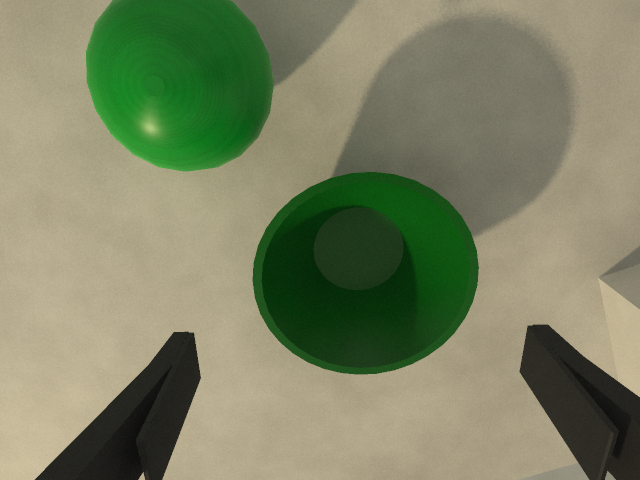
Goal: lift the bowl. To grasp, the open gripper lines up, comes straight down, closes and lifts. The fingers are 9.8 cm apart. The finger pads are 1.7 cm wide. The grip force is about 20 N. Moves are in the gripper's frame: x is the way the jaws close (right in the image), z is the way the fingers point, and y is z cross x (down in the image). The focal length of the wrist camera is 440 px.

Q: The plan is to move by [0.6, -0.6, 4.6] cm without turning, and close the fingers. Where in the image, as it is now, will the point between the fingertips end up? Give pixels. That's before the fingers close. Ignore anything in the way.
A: [366, 267]

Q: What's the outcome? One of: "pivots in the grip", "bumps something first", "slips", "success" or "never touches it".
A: success

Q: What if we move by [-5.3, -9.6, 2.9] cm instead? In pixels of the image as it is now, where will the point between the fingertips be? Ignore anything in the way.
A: [168, 10]

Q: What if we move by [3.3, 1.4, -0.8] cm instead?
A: [471, 405]

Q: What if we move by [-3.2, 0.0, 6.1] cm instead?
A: [273, 267]

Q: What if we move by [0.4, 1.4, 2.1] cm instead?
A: [366, 347]

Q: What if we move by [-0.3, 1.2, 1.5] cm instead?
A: [347, 353]

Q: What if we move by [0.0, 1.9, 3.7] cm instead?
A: [351, 336]

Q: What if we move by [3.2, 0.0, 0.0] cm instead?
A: [467, 349]
